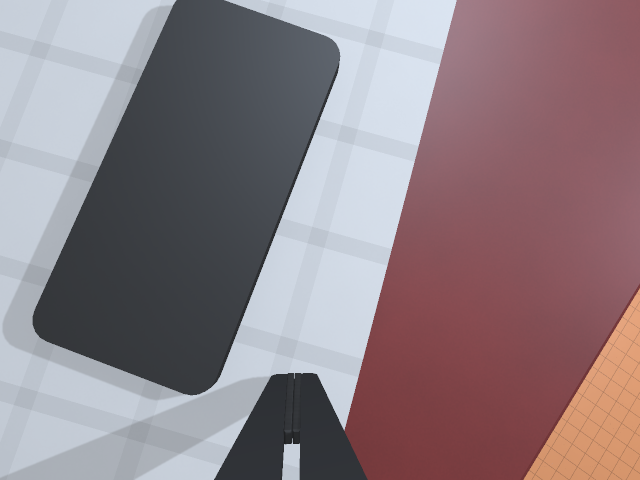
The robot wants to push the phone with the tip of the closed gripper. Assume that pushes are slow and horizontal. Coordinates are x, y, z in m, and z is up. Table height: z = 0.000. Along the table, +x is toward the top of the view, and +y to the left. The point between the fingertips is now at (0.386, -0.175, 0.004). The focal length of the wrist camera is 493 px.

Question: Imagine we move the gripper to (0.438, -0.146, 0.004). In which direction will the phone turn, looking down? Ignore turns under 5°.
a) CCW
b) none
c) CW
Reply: c
